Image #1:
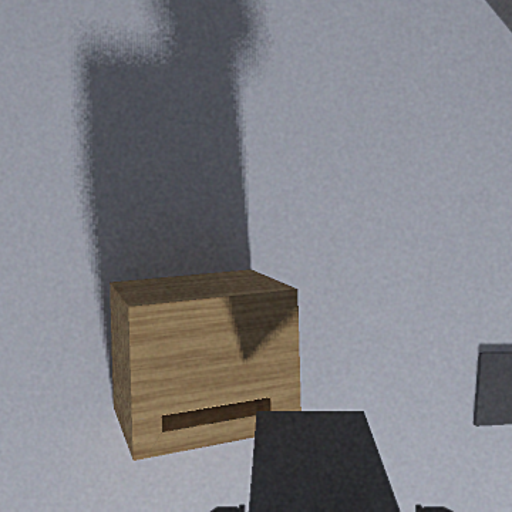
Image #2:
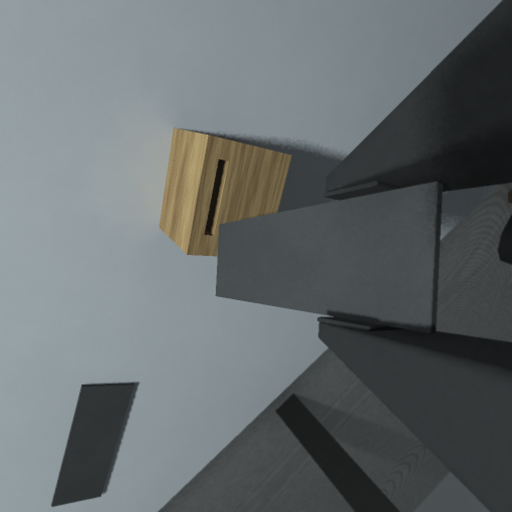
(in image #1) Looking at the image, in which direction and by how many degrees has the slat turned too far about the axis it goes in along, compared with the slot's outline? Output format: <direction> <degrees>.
clockwise 1.7
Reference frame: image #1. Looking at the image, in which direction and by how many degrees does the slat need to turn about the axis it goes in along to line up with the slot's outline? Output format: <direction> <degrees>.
counterclockwise 1.7
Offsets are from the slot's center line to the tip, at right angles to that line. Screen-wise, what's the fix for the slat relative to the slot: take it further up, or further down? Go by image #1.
Take it further down on the screen.
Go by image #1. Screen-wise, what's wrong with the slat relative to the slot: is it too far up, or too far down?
It's too far up on the screen.
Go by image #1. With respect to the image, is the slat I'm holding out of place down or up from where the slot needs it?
up
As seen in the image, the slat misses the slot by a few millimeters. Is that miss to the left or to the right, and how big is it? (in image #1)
To the right, 22.9 mm
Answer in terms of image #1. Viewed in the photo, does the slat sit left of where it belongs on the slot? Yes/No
No
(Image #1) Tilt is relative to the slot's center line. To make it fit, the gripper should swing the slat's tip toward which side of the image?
Left
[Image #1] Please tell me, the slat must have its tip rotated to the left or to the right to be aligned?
To the left.
